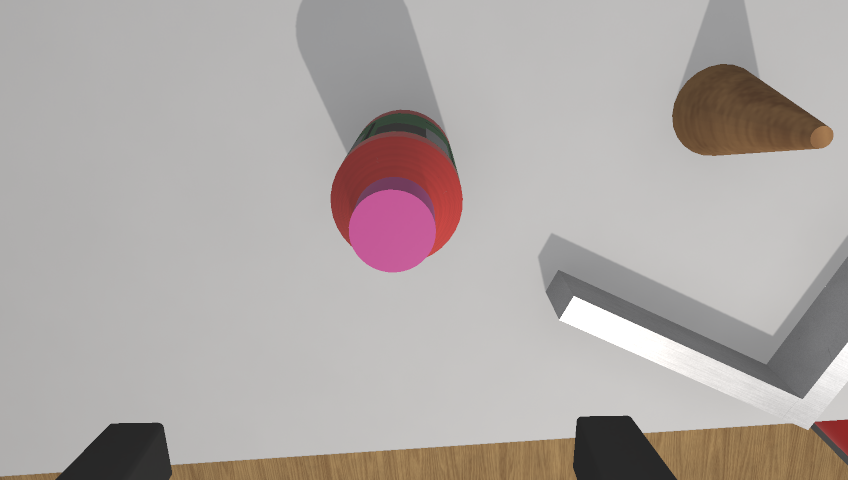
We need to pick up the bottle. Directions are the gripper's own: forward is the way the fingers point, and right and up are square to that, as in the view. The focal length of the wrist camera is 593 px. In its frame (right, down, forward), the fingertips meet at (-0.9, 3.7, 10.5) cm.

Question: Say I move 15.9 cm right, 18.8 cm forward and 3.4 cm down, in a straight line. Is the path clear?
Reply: Yes.

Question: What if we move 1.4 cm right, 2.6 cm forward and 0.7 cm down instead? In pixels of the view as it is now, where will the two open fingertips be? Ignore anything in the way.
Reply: (282, 400) and (607, 395)

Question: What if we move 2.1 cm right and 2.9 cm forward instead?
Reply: (316, 363) and (639, 358)

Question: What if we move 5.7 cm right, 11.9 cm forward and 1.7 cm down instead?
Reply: (453, 277) and (645, 275)

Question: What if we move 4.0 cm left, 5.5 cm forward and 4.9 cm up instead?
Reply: (60, 128) and (363, 124)
